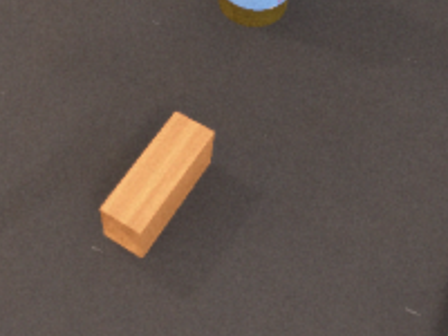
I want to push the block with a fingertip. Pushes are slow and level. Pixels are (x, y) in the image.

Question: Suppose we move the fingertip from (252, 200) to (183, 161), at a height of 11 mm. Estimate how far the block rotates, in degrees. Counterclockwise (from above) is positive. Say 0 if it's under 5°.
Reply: 22
